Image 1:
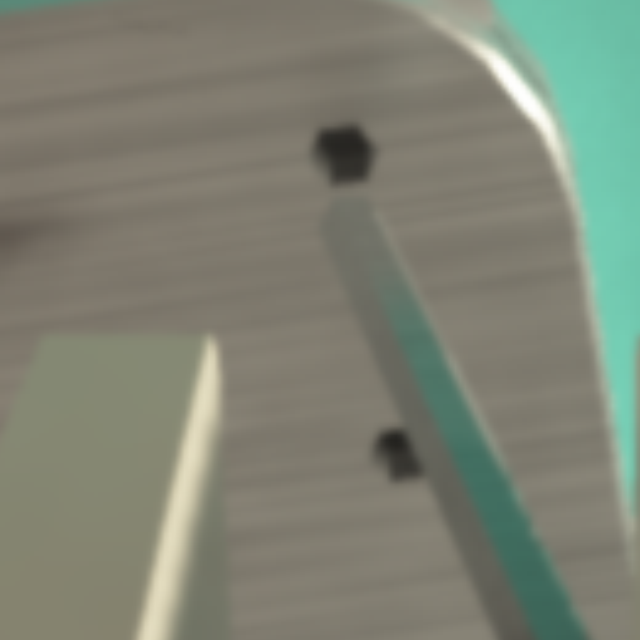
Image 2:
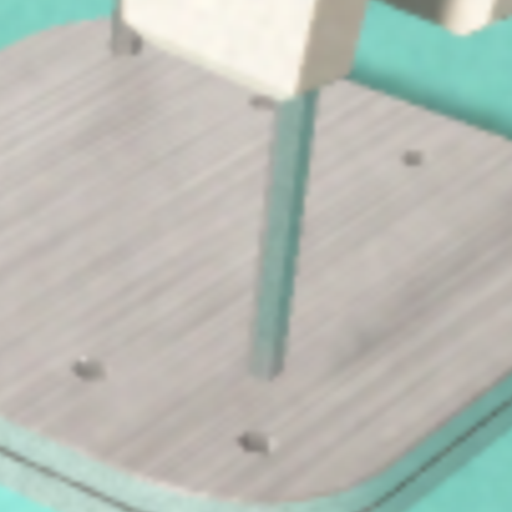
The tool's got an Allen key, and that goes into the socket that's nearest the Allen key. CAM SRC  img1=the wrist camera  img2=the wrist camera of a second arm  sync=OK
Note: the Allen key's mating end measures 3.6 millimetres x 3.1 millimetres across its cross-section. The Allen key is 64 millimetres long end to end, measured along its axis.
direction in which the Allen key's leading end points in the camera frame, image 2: [0.00, 0.62, 0.78]
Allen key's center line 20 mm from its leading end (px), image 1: (415, 362)
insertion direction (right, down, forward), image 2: [-0.04, 0.77, 0.64]
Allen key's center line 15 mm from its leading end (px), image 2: (278, 246)
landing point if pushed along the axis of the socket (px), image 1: (351, 156)
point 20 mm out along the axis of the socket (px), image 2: (282, 256)
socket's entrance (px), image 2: (258, 442)
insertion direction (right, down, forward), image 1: [-0.04, -0.45, 0.89]
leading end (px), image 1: (350, 223)

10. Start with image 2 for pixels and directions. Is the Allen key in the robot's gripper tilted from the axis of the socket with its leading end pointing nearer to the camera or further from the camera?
further

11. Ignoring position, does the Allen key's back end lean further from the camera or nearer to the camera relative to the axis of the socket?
nearer

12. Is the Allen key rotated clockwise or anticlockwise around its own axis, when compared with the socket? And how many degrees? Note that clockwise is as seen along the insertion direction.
8° clockwise
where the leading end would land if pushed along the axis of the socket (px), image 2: (254, 443)

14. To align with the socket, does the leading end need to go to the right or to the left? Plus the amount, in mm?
0 mm
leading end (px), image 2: (263, 369)
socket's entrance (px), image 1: (343, 155)
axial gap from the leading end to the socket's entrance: 8 mm
